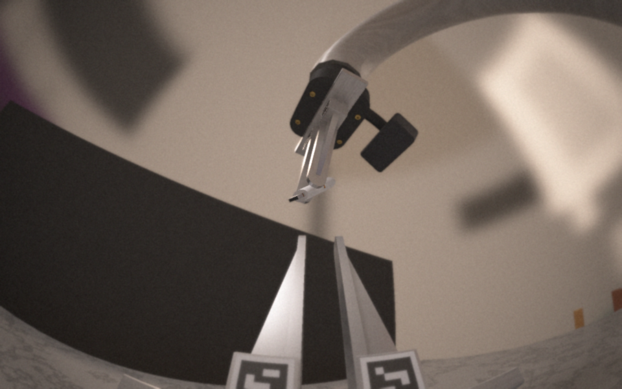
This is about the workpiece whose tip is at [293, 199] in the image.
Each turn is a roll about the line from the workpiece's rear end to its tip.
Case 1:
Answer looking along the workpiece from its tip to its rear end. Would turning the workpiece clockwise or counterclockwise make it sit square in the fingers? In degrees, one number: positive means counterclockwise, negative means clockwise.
19

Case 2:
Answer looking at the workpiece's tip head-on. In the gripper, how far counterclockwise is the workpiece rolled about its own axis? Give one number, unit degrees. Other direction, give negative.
-19

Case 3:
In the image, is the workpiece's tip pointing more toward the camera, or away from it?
Toward
